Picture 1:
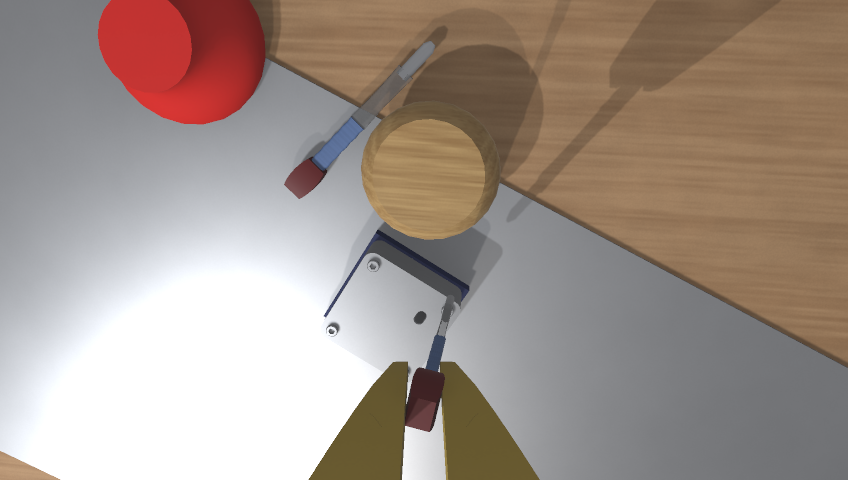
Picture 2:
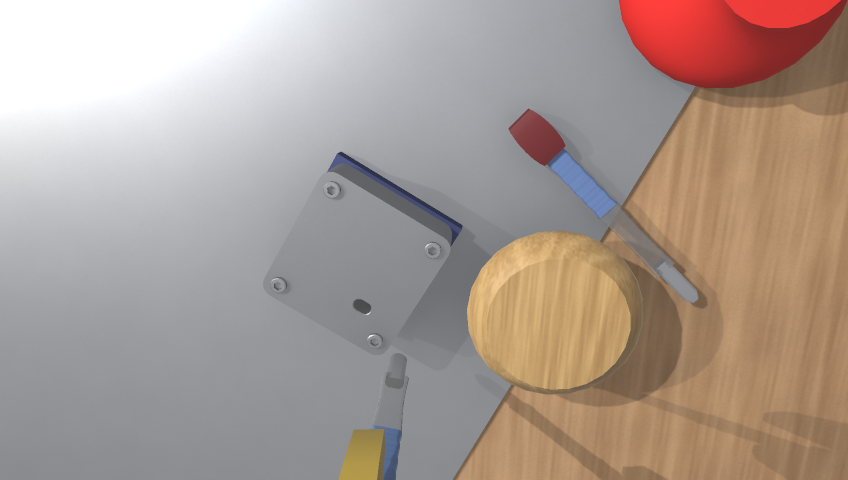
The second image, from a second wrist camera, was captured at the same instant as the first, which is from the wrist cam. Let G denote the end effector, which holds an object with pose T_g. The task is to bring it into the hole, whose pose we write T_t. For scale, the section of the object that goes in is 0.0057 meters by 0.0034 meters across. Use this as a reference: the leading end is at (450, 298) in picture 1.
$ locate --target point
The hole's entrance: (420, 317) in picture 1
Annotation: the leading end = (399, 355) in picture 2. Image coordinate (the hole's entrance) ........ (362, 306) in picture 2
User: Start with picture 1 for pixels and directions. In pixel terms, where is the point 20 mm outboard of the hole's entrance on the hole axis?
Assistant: (415, 338)
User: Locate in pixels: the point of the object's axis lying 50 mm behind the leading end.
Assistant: (437, 348)
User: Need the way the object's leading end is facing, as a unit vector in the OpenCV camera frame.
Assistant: [0.14, -0.25, 0.96]
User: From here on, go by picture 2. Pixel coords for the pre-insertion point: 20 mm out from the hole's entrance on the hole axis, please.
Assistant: (350, 331)
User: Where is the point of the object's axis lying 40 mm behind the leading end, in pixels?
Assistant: (388, 418)
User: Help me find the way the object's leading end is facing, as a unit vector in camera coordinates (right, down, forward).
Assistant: [0.03, -0.23, 0.97]
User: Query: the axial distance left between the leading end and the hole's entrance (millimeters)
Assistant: 8.0 mm
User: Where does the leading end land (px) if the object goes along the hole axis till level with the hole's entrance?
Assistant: (401, 345)
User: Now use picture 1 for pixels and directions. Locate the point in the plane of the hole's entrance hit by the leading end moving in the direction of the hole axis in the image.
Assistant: (451, 291)
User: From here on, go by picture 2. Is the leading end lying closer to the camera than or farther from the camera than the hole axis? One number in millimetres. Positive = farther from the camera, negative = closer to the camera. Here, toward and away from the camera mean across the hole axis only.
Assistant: 8.6
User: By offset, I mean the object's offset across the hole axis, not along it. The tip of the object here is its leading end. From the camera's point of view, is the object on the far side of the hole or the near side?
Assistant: The far side
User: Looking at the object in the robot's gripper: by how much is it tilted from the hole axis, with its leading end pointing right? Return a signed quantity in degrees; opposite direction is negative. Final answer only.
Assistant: -2
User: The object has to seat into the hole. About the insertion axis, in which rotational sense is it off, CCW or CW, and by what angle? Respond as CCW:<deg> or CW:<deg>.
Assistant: CCW:20
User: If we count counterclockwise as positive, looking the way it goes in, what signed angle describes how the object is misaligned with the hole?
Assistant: 20°
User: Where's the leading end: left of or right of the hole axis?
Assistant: Right
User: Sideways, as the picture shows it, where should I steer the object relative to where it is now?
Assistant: Further left
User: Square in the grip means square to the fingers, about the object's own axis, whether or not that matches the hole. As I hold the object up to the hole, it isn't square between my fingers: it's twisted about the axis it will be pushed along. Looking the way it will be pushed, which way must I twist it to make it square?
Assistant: Counterclockwise
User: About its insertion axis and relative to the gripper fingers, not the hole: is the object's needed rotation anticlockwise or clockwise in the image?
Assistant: anticlockwise
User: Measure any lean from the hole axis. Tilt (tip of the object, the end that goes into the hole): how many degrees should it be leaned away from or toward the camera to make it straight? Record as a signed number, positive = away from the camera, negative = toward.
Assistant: -3°
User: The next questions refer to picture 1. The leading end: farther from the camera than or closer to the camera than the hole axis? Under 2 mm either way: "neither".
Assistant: Closer
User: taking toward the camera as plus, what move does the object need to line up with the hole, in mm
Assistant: -15.5 mm
